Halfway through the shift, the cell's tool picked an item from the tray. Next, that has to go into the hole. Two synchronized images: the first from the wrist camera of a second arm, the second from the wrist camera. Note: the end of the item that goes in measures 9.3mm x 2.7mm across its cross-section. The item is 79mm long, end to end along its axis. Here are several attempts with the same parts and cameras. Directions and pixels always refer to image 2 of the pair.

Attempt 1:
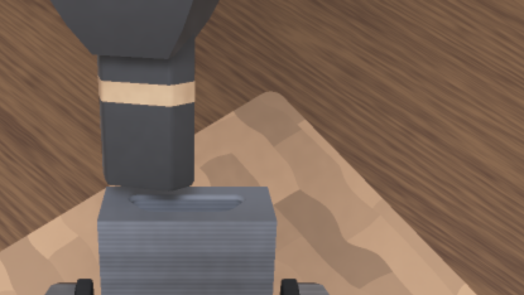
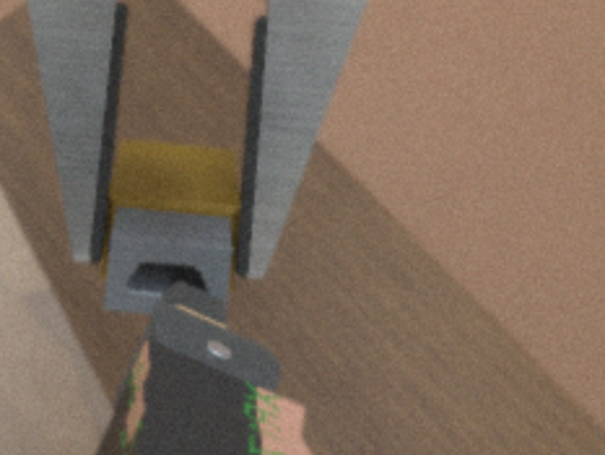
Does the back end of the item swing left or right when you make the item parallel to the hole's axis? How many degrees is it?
0 degrees
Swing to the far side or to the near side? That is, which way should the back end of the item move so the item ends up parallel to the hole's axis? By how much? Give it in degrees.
Near side, 1 degree
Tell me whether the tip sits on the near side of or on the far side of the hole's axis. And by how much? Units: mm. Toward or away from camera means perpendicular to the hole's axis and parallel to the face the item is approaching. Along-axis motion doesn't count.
Far side, 1.9 mm
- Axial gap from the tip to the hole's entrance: 1.3 mm

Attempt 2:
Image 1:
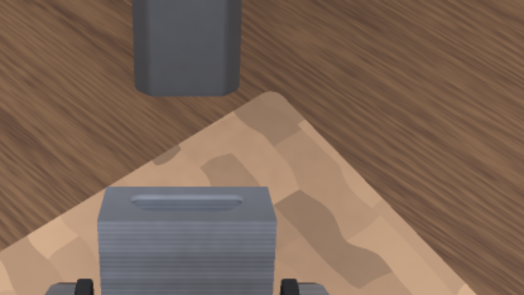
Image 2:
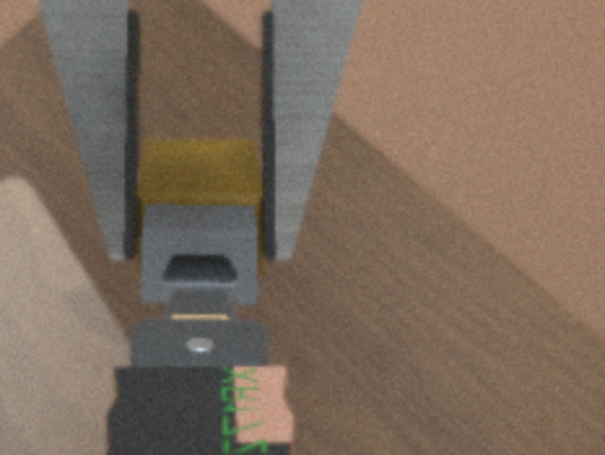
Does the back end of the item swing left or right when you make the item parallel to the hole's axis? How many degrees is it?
0 degrees
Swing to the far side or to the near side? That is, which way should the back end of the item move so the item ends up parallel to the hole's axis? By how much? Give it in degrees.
0 degrees
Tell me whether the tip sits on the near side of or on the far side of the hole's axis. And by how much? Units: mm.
0.0 mm
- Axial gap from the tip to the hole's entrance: 10.1 mm

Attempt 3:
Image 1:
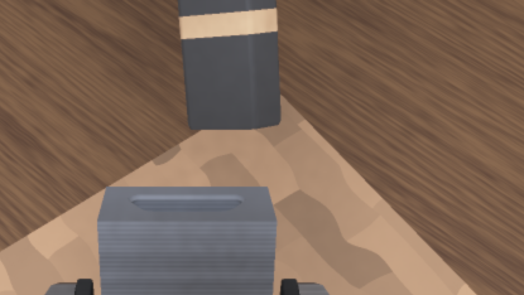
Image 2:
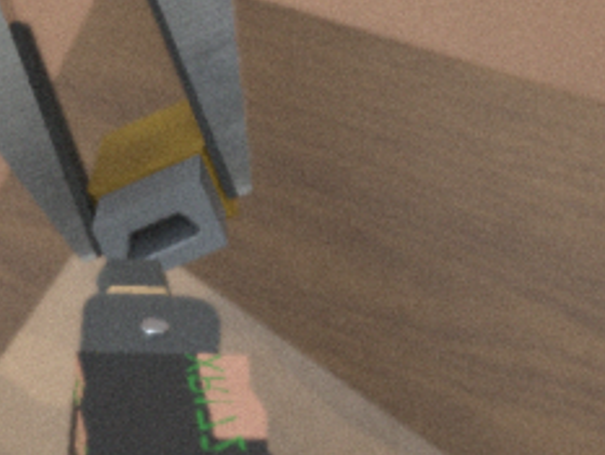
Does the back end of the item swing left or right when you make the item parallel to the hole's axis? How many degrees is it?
Left, 8 degrees
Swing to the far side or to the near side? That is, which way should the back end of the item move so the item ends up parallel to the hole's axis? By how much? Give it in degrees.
Near side, 3 degrees
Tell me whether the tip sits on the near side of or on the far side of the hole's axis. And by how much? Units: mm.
Far side, 2.0 mm
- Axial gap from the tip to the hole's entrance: 7.1 mm
